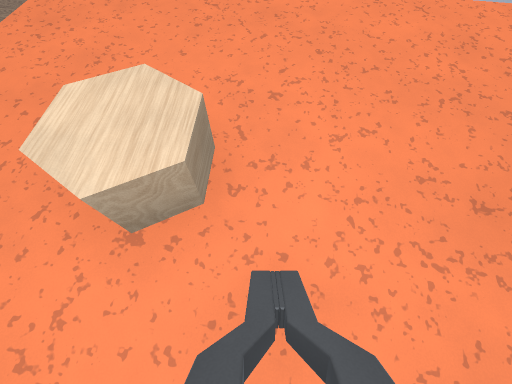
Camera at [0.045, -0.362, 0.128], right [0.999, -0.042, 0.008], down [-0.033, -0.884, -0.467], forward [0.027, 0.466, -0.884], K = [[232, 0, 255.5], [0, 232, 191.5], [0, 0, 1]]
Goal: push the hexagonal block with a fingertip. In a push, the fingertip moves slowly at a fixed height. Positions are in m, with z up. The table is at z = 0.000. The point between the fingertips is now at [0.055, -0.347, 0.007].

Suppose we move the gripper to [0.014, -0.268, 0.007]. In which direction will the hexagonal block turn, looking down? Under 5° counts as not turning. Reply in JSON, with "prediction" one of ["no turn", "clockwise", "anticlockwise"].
{"prediction": "anticlockwise"}
